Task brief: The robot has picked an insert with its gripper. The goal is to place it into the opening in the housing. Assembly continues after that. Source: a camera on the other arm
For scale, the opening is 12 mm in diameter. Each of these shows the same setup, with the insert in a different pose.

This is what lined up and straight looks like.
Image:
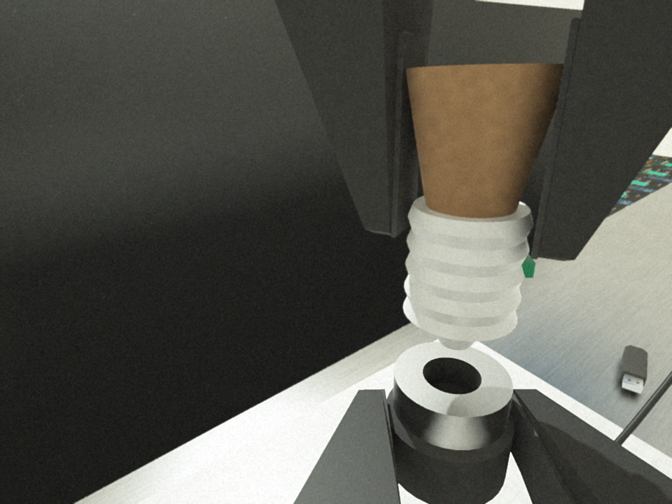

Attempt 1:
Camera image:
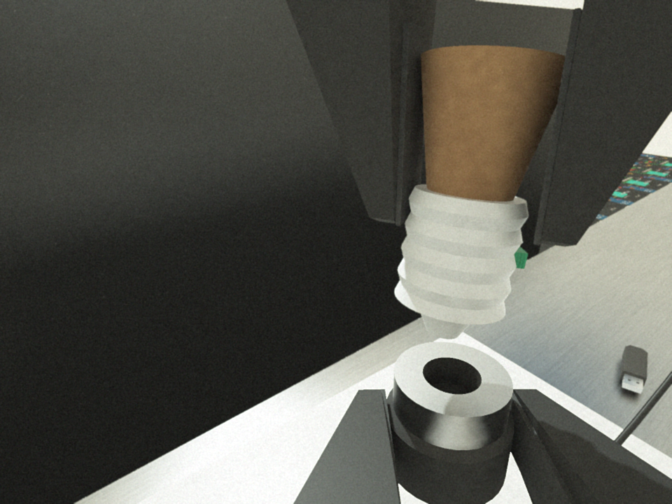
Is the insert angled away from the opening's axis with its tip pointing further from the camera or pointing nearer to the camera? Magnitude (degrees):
7° nearer
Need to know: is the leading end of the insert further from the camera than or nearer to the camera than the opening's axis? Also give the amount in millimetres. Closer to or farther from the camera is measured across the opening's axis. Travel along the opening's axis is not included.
0.2 mm further
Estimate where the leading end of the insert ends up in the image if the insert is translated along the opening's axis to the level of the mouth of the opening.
(438, 371)
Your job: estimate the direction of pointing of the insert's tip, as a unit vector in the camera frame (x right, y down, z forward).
[-0.10, 0.95, 0.29]

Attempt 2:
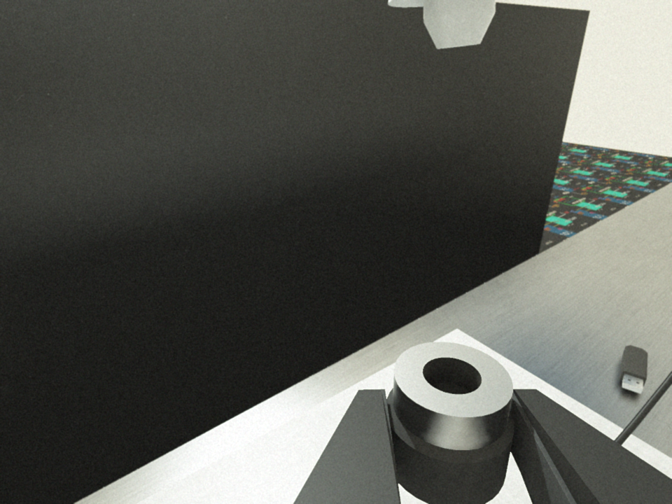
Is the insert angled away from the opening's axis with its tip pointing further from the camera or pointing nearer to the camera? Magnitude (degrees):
3° further
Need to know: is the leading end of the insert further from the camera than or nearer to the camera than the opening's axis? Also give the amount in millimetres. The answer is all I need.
0.8 mm further
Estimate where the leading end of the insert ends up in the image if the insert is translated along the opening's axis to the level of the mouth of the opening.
(431, 368)
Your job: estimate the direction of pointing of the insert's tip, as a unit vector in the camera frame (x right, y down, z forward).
[0.10, 0.91, 0.40]
